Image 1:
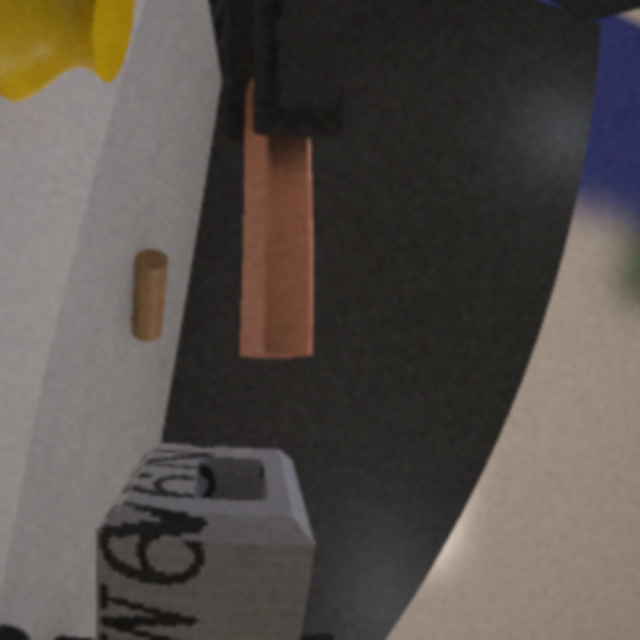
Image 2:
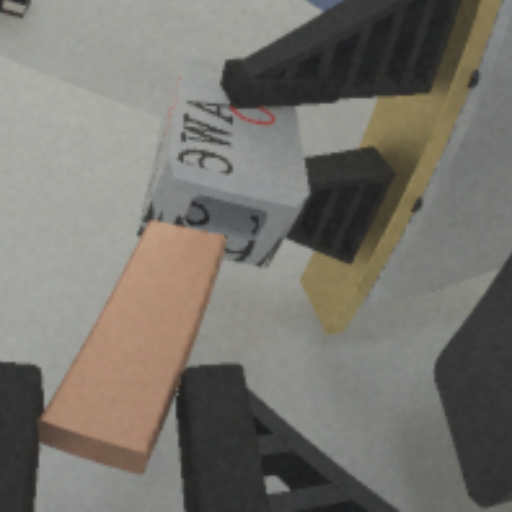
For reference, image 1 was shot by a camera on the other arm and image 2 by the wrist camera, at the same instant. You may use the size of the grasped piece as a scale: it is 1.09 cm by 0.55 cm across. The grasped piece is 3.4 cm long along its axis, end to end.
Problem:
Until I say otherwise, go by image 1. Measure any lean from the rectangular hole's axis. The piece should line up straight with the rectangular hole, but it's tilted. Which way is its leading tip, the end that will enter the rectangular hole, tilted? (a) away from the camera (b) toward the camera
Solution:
b
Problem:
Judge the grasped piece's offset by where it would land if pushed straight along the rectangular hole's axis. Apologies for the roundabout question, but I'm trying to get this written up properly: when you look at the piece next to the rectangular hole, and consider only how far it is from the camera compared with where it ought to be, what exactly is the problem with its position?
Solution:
It's too far from the camera
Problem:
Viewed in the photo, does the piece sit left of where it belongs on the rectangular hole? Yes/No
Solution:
No
